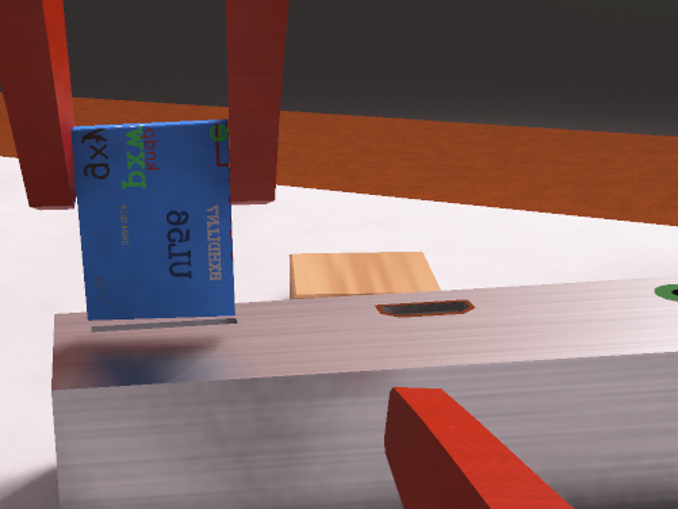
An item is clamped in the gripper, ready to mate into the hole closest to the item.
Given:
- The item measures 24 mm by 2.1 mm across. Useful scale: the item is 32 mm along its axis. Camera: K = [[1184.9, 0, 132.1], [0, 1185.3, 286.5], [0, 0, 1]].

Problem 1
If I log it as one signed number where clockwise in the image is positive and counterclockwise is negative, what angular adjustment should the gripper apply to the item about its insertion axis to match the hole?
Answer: -7°
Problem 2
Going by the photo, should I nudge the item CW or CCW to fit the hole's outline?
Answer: Nudge it 7° CCW.
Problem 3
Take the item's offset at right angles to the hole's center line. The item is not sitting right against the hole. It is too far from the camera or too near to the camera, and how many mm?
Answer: Too near to the camera, by 5.8 mm.
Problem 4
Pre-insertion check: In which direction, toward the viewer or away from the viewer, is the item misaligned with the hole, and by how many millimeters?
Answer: Toward the viewer, 5.8 mm
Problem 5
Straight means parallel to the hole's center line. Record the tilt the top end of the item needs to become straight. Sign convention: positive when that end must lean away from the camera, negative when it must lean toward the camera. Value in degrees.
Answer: 3°
